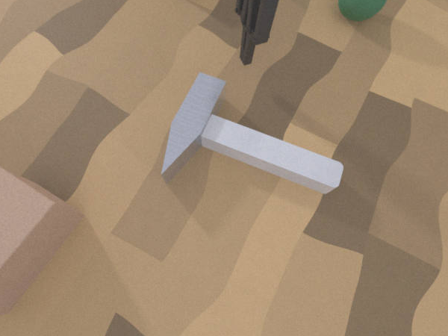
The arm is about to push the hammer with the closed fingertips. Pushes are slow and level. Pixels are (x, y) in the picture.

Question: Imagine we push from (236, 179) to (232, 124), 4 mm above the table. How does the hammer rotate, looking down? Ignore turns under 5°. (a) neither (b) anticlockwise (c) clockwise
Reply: b
